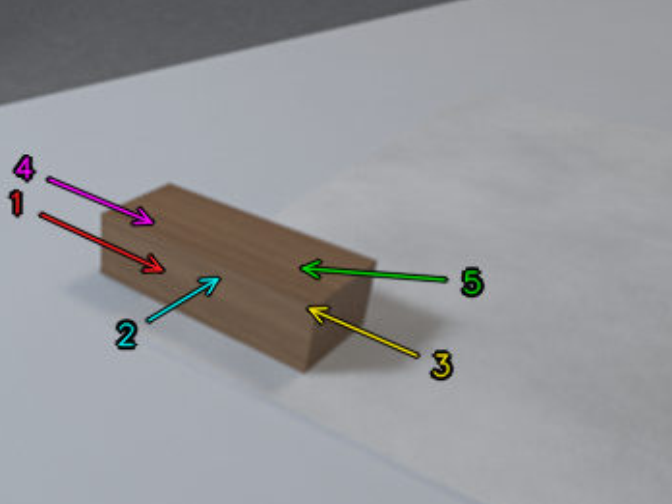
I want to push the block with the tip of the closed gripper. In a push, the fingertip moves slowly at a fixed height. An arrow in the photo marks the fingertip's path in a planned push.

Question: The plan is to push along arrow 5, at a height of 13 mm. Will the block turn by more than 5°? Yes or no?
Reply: Yes
